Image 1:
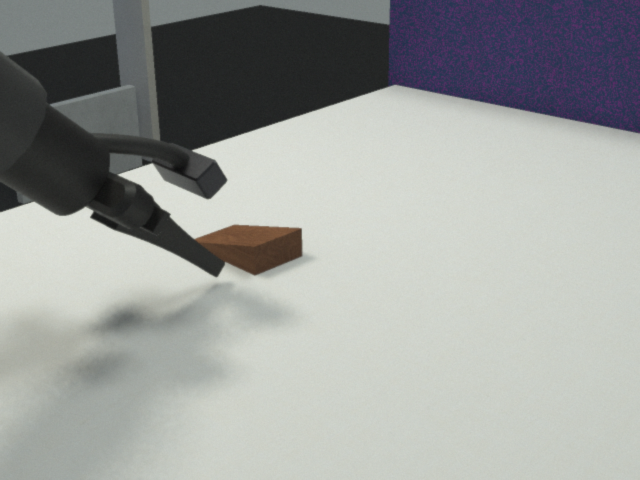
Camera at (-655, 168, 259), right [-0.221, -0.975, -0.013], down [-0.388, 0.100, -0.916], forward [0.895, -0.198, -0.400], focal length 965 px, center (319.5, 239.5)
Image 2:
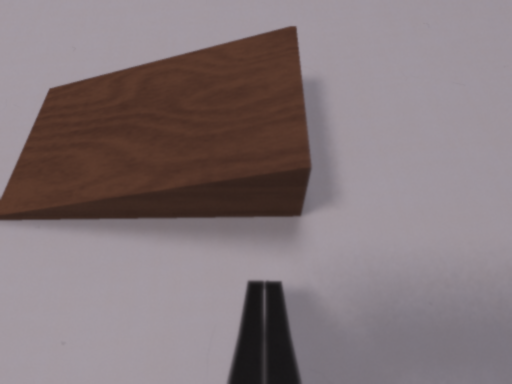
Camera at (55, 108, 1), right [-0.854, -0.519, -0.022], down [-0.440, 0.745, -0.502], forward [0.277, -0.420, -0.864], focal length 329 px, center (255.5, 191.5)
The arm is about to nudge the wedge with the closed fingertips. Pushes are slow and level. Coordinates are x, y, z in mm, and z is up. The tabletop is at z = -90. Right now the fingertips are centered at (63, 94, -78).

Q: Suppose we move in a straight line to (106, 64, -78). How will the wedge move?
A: It slides along with almost no turn.

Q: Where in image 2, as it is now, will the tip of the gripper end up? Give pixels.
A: (195, 140)

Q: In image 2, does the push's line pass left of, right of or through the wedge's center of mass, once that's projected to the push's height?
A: Through it
